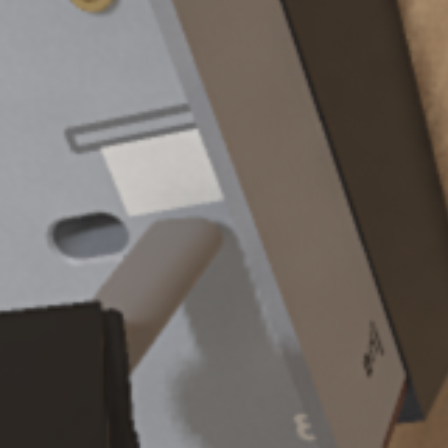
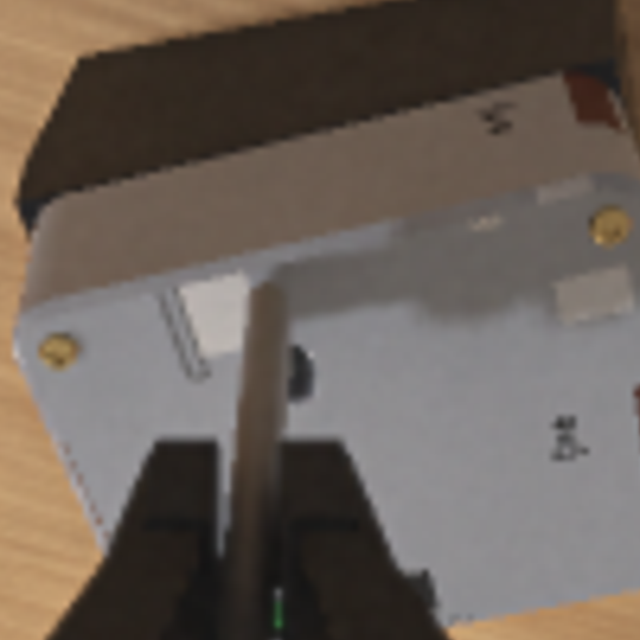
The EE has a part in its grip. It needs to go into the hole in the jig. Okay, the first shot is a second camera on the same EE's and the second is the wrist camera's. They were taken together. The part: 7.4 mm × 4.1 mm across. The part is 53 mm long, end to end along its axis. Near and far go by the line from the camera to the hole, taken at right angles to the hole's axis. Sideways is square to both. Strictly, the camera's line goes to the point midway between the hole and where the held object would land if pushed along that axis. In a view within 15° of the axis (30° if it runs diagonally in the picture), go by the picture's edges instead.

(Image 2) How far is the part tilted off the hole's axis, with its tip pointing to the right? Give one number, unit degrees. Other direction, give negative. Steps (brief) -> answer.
Tip at (270,309)
30 mm back along its center line: (254,517)
If it were straight, that would be at (274,499)
The difference has a component of 20.6 px to the left
At about 11.12 px/mm, that's 20.6 / 11.12 = 1.9 mm
Its rear end leans asin(1.9 / 30) = 4° that way, so its tip points to the right
=> +4
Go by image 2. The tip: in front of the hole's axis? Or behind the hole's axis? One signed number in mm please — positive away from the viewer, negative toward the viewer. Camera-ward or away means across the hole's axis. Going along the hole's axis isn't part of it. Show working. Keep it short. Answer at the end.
Image 2: tip at (270,309), hole at (292,374)
Image 1: tip at (184,237), hole at (88,238)
Let g be the gap along the axis, d the offset away from image 2's camera, and s the offset to the right in image 2
s ≈ -2.1 mm
In image 2 it looks -6.9 mm out along the axis: 0.6 g + 0.8 d + 0.01 s = -6.9
In image 1 it looks 7.2 mm across the axis (right is positive): -0.83 d + 0.56 s = 7.2
Solving: g = 2.0 mm, d = -10.1 mm
=> -10.1
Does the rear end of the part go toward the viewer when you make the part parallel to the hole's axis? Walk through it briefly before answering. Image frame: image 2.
Tip at (270,309)
30 mm back along its center line: (254,517)
If it were straight, that would be at (274,499)
The difference has a component of 19.1 px away from the viewer
At about 8.38 px/mm, that's 19.1 / 8.38 = 2.3 mm
Its rear end leans asin(2.3 / 30) = 4° that way, so its tip points toward the viewer
=> yes
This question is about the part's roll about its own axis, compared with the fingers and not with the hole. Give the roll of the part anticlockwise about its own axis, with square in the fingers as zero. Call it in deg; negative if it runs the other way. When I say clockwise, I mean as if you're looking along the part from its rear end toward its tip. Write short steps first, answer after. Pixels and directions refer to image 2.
Across its tip, its midline runs from (251,311) to (289,307)
Square in the fingers, that would run from (251,308) to (289,310)
So it's rolled about 12° anticlockwise
=> +12
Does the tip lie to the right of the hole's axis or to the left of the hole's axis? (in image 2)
left
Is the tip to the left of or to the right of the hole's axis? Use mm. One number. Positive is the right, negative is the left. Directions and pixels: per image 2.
-2.1
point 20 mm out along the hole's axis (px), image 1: (12,367)
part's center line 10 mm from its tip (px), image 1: (141,294)
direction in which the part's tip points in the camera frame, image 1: [0.42, -0.58, 0.70]
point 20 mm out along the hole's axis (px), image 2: (296,494)
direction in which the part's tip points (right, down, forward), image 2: [0.06, -0.65, 0.76]
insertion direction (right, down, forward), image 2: [0.00, -0.59, 0.81]
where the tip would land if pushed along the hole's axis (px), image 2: (270,297)
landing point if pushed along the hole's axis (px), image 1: (191,224)
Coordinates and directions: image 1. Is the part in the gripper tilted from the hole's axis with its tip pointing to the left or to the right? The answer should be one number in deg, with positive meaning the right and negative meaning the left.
+6
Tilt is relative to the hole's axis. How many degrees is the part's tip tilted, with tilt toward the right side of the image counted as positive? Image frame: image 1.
6°
